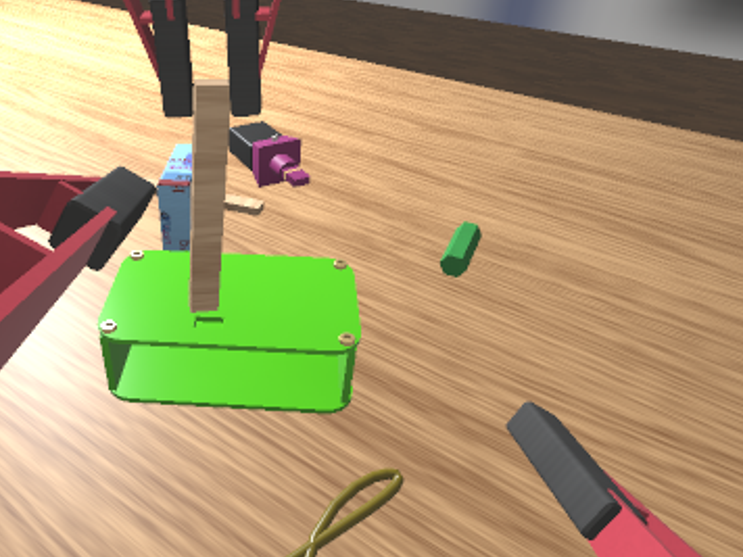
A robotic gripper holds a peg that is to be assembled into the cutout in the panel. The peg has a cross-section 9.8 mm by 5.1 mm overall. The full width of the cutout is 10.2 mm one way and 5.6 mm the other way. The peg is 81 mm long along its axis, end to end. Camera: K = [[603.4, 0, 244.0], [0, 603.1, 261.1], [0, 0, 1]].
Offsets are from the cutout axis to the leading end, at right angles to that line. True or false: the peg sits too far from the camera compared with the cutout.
False
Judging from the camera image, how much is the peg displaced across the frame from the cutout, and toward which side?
1.7 mm toward the left
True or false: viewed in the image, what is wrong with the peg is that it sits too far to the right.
False
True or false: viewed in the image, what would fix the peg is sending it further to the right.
True
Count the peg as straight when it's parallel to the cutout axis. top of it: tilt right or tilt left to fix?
left
